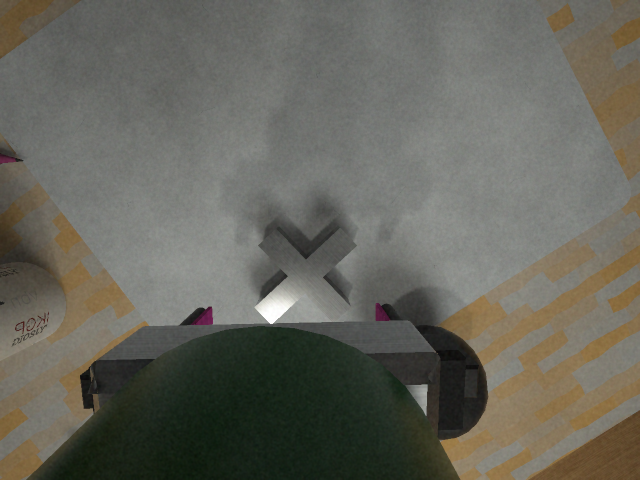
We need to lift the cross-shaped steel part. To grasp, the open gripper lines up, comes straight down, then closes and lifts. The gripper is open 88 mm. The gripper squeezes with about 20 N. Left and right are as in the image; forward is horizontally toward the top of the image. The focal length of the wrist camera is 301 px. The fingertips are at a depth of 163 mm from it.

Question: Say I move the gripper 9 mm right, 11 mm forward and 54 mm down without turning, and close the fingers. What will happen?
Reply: It's held firmly, and lifts cleanly.
